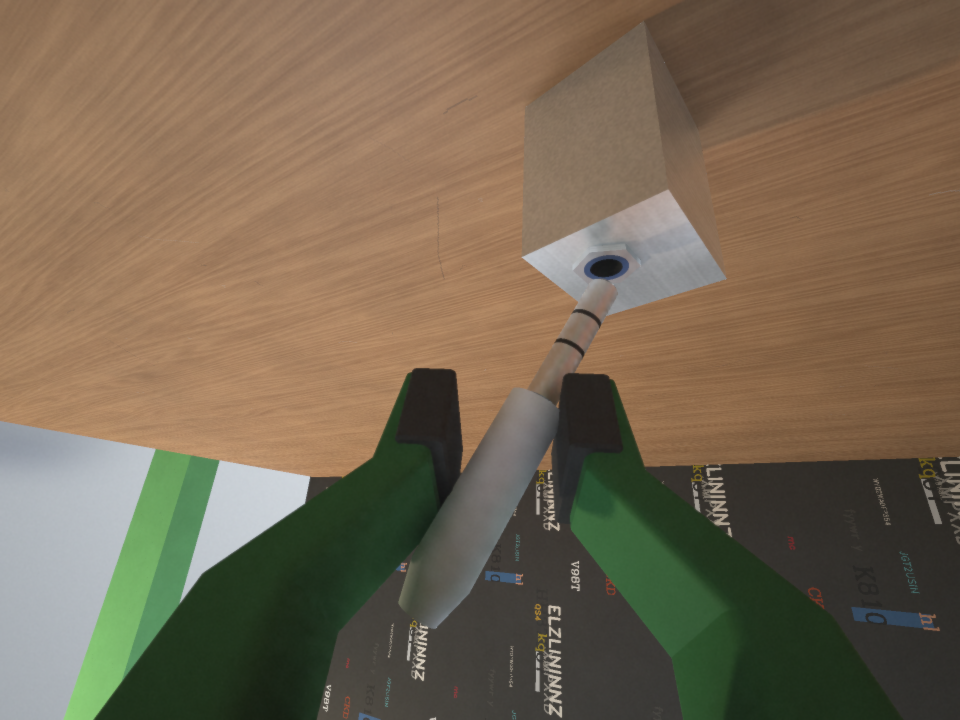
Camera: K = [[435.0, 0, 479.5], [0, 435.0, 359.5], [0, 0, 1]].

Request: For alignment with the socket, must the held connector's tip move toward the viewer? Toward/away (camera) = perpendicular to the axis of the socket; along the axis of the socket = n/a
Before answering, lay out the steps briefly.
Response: Tip at (605, 285), socket at (606, 268)
Gap along the axis ≈ 5.4 mm
Pushed straight in, it lands at (604, 264)
Its miss has a component of 3.9 px toward the viewer
Scale that way ≈ 2.63 px/mm
Offset = 3.9 / 2.63 = 1.5 mm
=> No
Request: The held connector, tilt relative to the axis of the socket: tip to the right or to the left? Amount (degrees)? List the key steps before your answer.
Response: Tip at (605, 285)
50 mm back along its center line: (483, 498)
If it were straight, that would be at (622, 541)
The difference has a component of 133.8 px to the left
At about 5.82 px/mm, that's 133.8 / 5.82 = 23.0 mm
Its rear end leans asin(23.0 / 50) = 27° that way, so its tip points to the right
=> Right, 27°
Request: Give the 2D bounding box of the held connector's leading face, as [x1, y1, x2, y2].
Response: [595, 278, 615, 292]
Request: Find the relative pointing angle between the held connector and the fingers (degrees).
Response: 36°
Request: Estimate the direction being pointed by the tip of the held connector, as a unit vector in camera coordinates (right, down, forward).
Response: [0.52, -0.80, 0.29]
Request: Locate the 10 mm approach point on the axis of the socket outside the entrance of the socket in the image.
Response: (608, 308)
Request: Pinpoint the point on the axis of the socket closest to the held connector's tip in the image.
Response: (607, 289)
